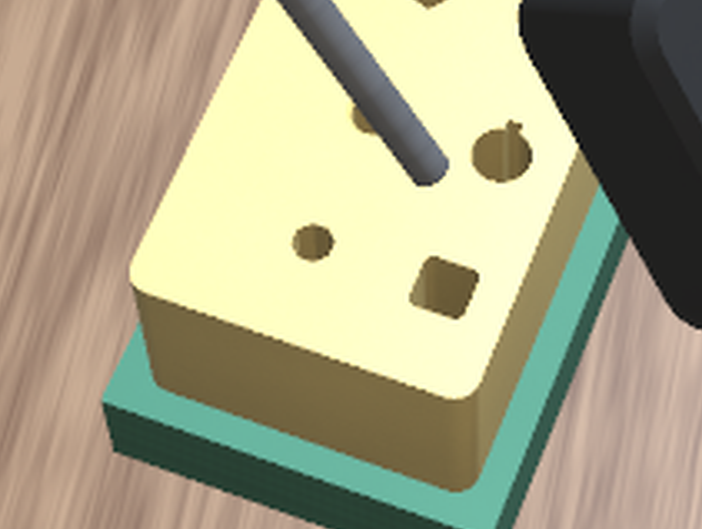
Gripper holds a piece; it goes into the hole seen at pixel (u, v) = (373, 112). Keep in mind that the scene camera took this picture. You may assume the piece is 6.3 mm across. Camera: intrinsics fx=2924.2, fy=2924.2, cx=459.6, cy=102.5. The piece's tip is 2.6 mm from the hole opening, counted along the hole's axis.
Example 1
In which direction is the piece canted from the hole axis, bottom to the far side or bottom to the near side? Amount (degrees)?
Near side, 18 degrees
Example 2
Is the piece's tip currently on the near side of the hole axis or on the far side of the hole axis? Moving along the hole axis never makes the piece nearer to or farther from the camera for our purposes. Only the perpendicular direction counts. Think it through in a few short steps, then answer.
Bottom at (433, 174), hole at (373, 112)
Gap along the axis ≈ 2.6 mm
Pushed straight in, it lands at (433, 183)
Its miss has a component of 73.1 px to the near side
Scale that way ≈ 5.81 px/mm
Offset = 73.1 / 5.81 = 12.6 mm
=> Near side
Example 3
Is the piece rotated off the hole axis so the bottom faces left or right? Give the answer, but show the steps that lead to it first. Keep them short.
Bottom at (433, 174)
30 mm back along its center line: (333, 39)
If it were straight, that would be at (430, 69)
The difference has a component of 96.4 px left
At about 7.14 px/mm, that's 96.4 / 7.14 = 13.5 mm
Its upper end leans asin(13.5 / 30) = 27° that way, so its bottom points right
=> Right
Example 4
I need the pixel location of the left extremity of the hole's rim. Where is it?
(351, 113)
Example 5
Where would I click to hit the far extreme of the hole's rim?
(372, 93)
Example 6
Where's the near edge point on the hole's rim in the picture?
(373, 131)
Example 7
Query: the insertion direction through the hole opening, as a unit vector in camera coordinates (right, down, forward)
[0.00, 0.51, 0.86]
